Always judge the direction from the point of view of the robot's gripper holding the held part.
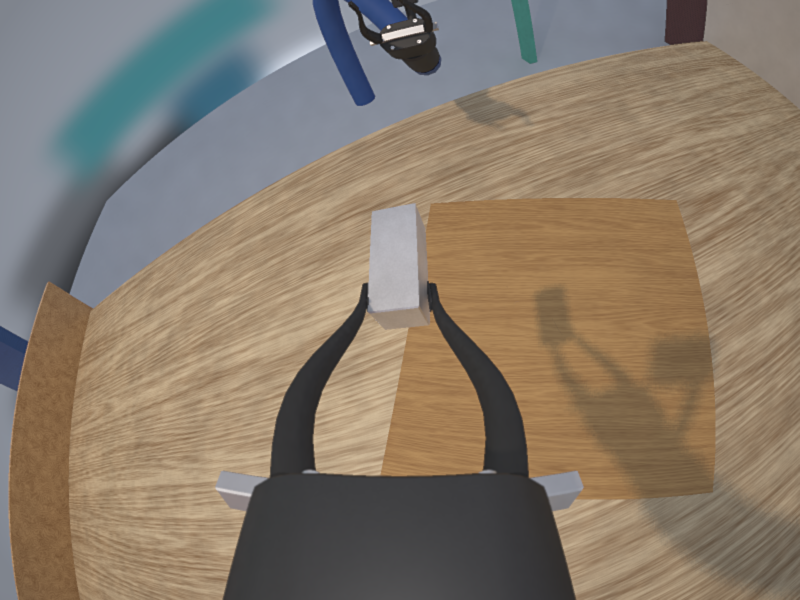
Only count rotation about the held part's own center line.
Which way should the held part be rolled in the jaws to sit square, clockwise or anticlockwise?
clockwise
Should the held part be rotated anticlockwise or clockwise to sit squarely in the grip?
clockwise
